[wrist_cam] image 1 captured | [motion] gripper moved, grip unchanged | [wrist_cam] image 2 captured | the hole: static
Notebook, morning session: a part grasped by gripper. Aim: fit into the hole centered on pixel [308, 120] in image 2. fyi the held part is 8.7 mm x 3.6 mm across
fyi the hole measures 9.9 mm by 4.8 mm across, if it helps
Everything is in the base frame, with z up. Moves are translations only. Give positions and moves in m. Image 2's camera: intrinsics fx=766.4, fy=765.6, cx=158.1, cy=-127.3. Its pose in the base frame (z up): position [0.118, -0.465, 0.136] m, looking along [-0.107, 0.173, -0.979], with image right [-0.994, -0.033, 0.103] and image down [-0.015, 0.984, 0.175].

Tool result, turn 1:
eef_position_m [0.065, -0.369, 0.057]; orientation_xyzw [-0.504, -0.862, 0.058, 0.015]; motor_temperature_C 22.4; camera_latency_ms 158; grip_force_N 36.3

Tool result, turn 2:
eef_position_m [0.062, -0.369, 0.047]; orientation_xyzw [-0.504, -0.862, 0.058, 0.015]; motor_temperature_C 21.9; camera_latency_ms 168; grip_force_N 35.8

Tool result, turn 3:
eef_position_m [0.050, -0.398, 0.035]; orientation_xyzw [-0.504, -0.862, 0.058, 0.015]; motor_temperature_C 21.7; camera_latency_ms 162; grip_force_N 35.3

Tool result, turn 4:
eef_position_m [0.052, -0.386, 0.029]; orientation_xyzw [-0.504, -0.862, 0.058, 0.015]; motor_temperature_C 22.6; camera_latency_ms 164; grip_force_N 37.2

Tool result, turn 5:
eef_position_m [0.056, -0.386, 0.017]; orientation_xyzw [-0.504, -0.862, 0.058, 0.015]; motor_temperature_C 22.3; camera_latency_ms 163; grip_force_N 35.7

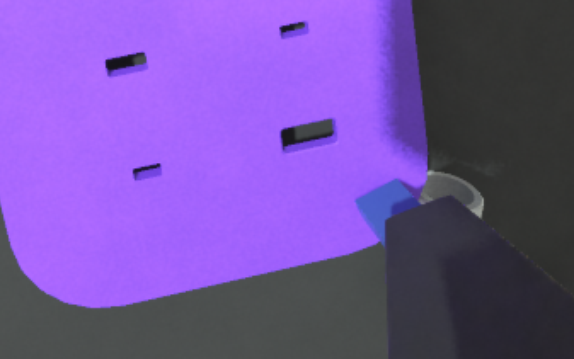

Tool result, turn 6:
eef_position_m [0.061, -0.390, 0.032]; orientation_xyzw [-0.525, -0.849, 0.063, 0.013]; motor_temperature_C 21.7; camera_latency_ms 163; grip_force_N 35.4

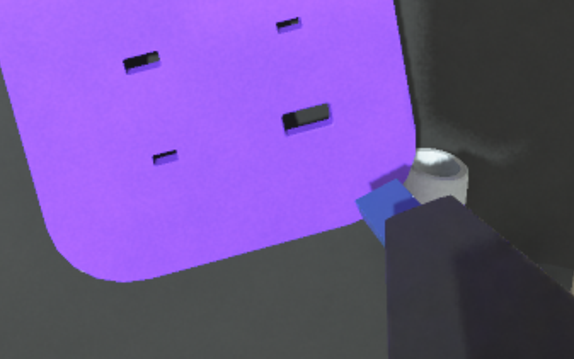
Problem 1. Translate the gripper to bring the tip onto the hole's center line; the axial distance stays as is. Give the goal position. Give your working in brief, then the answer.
Now at [0.061, -0.390, 0.032]
Move by [0.009, -0.007, 0.000]
x: 0.061 + 0.009 = 0.070
y: -0.390 - 0.007 = -0.397
z: 0.032 + 0.000 = 0.032
So: [0.070, -0.397, 0.032]
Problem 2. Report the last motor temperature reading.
21.7 C
